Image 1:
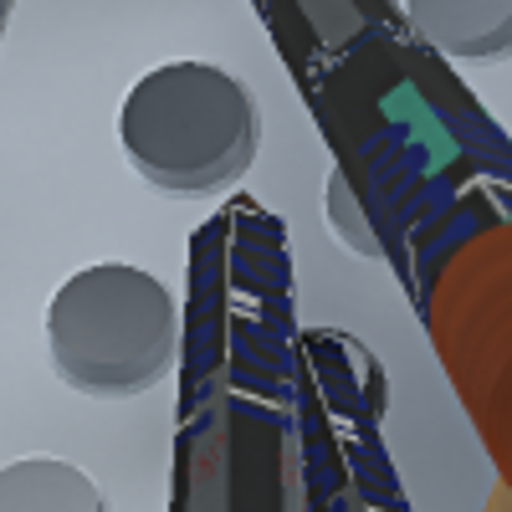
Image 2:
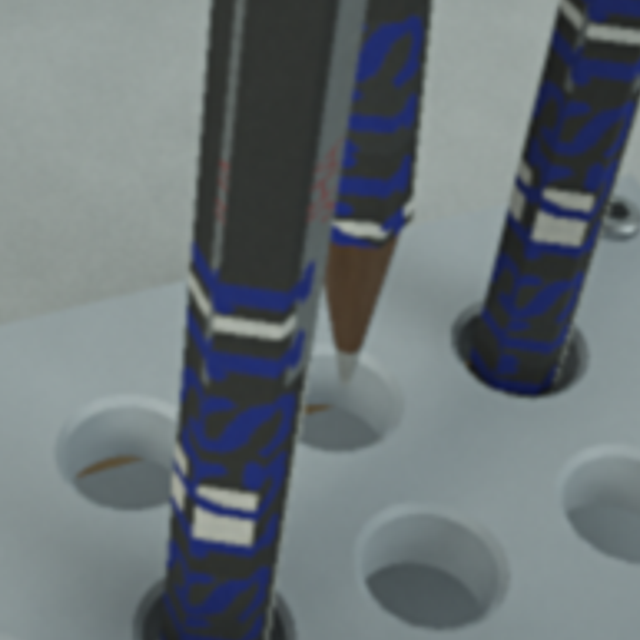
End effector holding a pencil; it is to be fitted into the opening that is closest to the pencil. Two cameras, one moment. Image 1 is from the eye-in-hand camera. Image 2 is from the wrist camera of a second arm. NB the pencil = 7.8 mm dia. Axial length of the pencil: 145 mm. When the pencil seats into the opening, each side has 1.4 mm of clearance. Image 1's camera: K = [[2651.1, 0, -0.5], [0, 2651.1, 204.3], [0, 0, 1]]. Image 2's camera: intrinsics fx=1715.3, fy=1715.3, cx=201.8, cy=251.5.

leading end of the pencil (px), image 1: (241, 194)
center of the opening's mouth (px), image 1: (186, 128)
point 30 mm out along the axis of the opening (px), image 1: (215, 224)
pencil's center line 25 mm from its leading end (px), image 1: (241, 285)
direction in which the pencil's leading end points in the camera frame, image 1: [0.09, -0.25, 0.96]
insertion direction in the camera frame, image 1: [0.00, -0.25, 0.97]
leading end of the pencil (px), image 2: (345, 382)
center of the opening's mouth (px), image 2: (332, 396)
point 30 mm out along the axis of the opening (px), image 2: (380, 115)
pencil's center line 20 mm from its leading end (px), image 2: (360, 177)
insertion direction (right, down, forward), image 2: [-0.06, 0.72, 0.69]
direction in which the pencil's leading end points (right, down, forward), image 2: [0.00, 0.76, 0.65]
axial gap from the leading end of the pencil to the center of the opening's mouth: 8 mm
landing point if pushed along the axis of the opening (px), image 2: (334, 446)
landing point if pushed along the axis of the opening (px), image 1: (233, 171)
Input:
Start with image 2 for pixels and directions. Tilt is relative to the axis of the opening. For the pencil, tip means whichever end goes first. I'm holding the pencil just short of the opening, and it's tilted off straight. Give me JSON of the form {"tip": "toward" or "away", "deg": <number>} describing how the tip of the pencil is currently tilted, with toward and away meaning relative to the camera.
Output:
{"tip": "toward", "deg": 3.0}
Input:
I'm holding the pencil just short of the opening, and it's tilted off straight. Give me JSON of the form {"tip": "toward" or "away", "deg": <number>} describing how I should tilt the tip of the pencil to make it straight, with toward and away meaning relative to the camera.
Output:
{"tip": "away", "deg": 3.0}
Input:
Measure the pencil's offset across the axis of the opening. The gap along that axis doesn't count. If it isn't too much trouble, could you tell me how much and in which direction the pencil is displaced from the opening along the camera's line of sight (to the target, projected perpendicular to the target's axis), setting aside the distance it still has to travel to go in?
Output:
5 mm toward the camera
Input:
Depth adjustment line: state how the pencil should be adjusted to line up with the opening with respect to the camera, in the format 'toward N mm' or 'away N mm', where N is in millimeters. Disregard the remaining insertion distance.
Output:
away 5 mm
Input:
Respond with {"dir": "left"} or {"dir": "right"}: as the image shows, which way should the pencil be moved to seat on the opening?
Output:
{"dir": "left"}
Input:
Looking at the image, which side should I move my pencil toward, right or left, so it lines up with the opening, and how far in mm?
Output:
Left, 1 mm
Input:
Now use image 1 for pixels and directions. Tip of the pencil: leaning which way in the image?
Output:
Right
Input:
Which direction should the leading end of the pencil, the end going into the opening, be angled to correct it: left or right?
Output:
left
